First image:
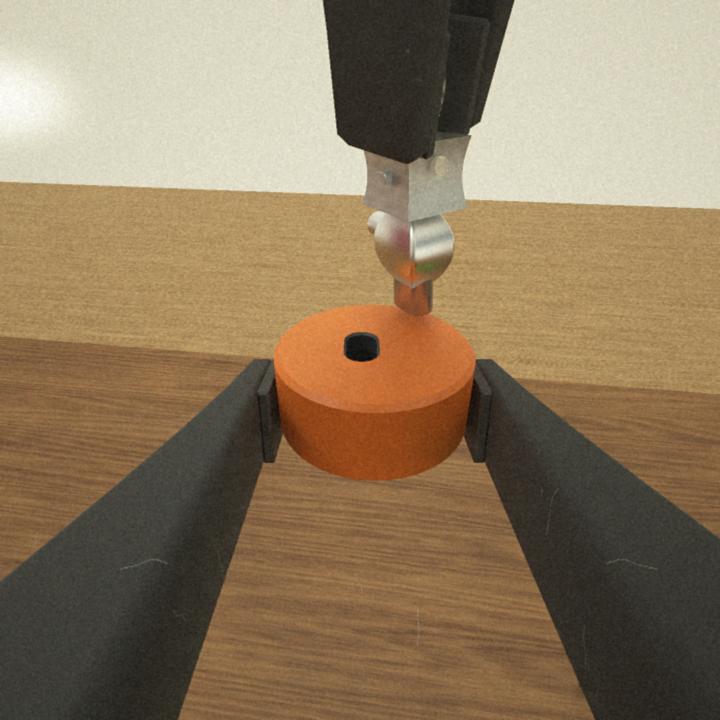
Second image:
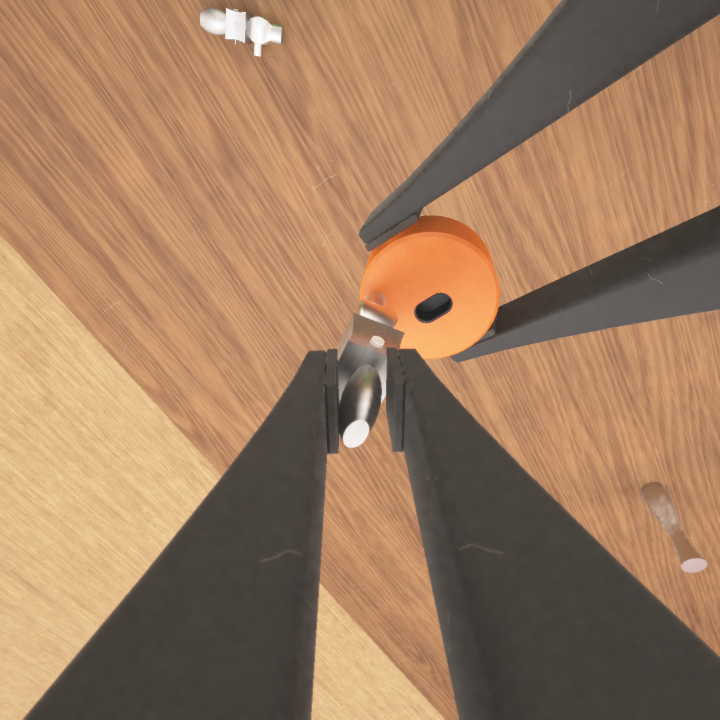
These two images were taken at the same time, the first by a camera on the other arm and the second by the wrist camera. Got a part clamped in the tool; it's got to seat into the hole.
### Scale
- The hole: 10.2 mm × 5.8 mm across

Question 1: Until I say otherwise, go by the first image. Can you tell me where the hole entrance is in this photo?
[361, 346]
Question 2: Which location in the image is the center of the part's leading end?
[412, 306]
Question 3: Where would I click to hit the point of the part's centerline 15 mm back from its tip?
[413, 236]
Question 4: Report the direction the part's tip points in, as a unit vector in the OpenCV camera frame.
[0.06, 0.84, 0.54]
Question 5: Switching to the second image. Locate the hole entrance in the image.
[433, 308]
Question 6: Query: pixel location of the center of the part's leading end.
[371, 305]
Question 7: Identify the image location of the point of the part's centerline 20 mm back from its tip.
[366, 346]
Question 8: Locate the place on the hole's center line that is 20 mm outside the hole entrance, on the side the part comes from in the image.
[434, 345]
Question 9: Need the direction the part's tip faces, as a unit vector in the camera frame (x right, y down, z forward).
[0.08, -0.57, 0.82]
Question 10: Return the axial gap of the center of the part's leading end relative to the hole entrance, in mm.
2
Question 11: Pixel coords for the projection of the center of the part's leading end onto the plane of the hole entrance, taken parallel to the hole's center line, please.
[372, 302]
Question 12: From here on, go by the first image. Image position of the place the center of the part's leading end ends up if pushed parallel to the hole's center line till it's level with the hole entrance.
[412, 315]
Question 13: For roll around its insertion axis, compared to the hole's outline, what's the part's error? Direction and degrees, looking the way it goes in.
Counterclockwise 30°
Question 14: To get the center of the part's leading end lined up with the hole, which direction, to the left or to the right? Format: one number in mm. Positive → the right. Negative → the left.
-10
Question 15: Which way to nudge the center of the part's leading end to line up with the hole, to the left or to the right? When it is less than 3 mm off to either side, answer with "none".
left
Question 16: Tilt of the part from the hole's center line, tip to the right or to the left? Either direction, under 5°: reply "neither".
neither
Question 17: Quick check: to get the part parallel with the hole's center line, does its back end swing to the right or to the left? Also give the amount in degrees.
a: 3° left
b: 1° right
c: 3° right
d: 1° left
c
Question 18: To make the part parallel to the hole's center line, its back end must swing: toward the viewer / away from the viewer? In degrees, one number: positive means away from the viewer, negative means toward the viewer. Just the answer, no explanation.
1
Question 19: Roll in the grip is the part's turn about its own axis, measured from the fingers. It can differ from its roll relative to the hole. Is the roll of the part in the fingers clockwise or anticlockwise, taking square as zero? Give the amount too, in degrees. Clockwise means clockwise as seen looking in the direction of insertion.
23° clockwise
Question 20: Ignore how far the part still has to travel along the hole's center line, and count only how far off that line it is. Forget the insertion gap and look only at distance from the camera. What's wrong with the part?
Too far from the camera.
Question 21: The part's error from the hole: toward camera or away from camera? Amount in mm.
Away from camera, 14 mm.
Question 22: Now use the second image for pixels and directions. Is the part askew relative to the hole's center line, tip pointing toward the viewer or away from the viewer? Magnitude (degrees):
2° toward
